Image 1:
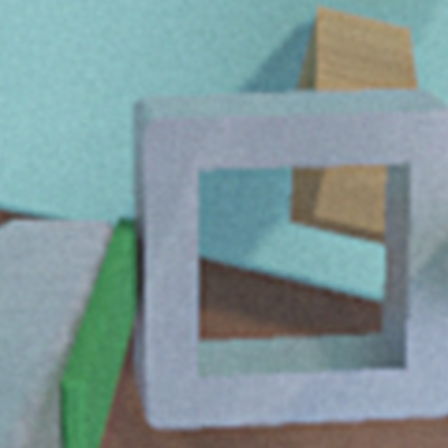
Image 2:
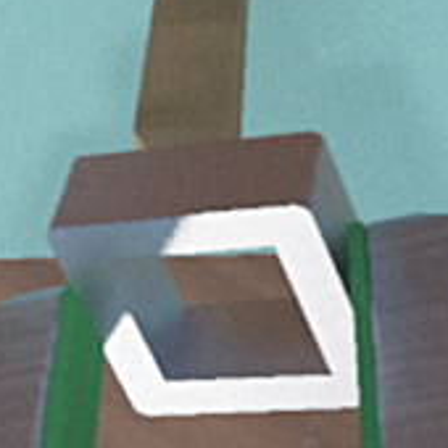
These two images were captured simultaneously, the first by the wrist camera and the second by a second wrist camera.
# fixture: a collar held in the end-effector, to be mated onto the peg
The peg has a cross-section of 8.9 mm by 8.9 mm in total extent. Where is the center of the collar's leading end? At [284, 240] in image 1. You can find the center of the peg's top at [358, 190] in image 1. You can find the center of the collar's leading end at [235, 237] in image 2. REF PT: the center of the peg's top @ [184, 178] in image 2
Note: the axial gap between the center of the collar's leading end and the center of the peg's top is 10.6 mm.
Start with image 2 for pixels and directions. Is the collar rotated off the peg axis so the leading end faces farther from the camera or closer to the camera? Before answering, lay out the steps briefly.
Leading end at [235, 237]
10 mm back along its center line: [213, 332]
If it were straight, that would be at [231, 322]
The difference has a component of 13.7 px farther from the camera
At about 9.63 px/mm, that's 13.7 / 9.63 = 1.4 mm
Its tail end leans asin(1.4 / 10) = 8° that way, so its leading end points closer to the camera
Answer: closer
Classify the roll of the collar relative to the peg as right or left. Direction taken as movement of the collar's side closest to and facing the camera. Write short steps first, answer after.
Across its leading end, its midline runs from [116, 247] to [363, 227]
Matched to the peg, that would run from [109, 226] to [368, 249]
So it's rolled about 13° left
Answer: left
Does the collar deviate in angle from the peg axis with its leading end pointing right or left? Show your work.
Leading end at [235, 237]
10 mm back along its center line: [213, 332]
If it were straight, that would be at [231, 322]
The difference has a component of 16.6 px left
At about 12.68 px/mm, that's 16.6 / 12.68 = 1.3 mm
Its tail end leans asin(1.3 / 10) = 7° that way, so its leading end points right
Answer: right
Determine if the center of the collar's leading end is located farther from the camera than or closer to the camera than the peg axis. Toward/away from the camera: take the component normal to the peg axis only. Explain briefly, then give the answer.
Image 2: leading end at [235, 237], peg at [184, 178]
Image 1: leading end at [284, 240], peg at [358, 190]
Let g be the gap along the axis, d the offset away from image 2's camera, and s the offset to the right in image 2
s ≈ 4.9 mm
In image 2 it looks 4.4 mm out along the axis: 0.62 g + 0.78 d - 0.02 s = 4.4
In image 1 it looks 3.4 mm out along the axis: 0.31 g - 0.85 d - 0.43 s = 3.4
Solving: g = 10.6 mm, d = -2.6 mm
Answer: closer
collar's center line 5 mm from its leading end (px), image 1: [295, 258]
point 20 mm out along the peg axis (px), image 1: [362, 278]
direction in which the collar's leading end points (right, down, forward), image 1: [-0.14, -0.26, 0.96]
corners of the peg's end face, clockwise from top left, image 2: [150, 153], [212, 151], [218, 202], [156, 204]
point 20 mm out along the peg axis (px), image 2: [167, 335]
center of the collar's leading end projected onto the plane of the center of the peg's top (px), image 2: [240, 160]
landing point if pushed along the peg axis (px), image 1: [286, 196]
